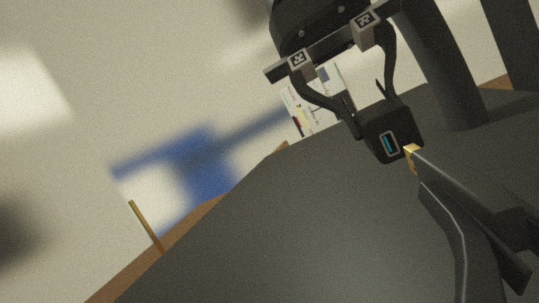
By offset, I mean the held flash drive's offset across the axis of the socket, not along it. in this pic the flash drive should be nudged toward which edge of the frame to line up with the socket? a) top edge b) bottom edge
b
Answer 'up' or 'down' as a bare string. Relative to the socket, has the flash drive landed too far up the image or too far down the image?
up
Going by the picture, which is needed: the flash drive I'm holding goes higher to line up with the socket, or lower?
lower
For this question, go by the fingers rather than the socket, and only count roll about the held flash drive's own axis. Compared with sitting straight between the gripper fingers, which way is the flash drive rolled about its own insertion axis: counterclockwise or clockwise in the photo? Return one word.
counterclockwise
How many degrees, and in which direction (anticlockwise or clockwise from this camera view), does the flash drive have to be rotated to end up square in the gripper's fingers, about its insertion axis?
20.0°, clockwise
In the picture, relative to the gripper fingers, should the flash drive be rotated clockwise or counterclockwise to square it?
It should be rotated clockwise.
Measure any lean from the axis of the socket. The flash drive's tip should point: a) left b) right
b
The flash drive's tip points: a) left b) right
a
